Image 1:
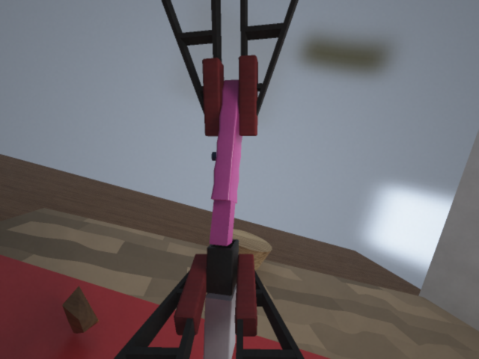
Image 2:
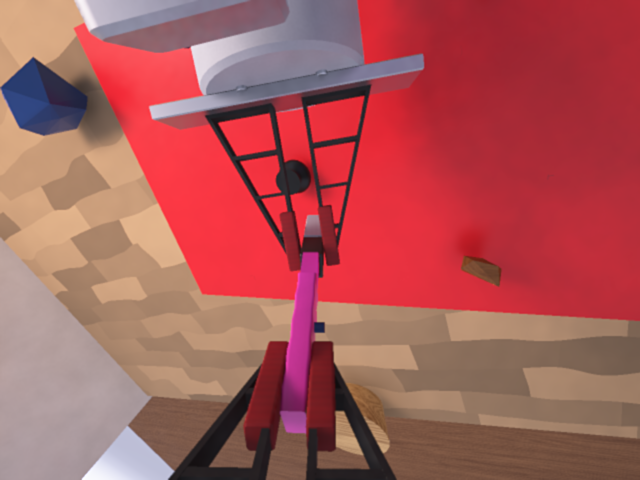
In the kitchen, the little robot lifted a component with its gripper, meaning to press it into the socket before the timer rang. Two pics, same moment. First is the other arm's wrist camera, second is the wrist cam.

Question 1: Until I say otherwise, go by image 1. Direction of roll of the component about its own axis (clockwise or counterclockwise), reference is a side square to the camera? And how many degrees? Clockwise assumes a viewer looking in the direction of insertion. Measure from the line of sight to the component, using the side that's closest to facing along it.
Clockwise, 13.1 degrees
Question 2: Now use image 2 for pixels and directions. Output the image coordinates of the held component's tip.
(311, 259)
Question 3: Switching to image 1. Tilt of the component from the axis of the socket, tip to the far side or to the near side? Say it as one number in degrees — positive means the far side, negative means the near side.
-10.4
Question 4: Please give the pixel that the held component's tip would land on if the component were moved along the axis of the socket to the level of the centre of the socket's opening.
(221, 246)
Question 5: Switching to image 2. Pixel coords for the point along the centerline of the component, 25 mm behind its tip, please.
(306, 304)
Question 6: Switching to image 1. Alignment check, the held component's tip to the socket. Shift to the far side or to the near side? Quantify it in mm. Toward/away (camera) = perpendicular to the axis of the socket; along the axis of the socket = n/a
Far side, 4 mm
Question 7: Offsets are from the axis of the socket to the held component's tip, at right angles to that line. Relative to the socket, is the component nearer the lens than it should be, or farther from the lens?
Nearer
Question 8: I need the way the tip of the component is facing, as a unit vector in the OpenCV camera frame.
[-0.08, 0.98, -0.17]
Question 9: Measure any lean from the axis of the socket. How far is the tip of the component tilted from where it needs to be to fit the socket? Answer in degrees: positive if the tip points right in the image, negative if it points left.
-3.4°
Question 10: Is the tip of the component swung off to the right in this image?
No.
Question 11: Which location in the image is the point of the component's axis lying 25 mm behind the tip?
(227, 180)
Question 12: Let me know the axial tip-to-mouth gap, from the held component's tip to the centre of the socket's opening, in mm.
1 mm
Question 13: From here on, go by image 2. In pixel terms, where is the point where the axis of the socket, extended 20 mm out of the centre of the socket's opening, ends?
(308, 294)
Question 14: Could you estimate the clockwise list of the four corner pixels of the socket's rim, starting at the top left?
(303, 257), (319, 257), (319, 275), (304, 275)
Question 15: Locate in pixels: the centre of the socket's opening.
(311, 266)
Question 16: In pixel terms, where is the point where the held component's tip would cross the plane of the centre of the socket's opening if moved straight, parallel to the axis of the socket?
(311, 258)
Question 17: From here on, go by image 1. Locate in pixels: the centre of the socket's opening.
(224, 243)
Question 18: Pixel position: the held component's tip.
(221, 243)
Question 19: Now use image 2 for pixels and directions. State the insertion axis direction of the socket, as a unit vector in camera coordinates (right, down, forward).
[0.03, -0.47, 0.88]
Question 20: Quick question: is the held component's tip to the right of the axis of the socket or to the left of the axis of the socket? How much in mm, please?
Left, 1 mm
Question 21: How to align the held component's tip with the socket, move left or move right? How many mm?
Right, 1 mm
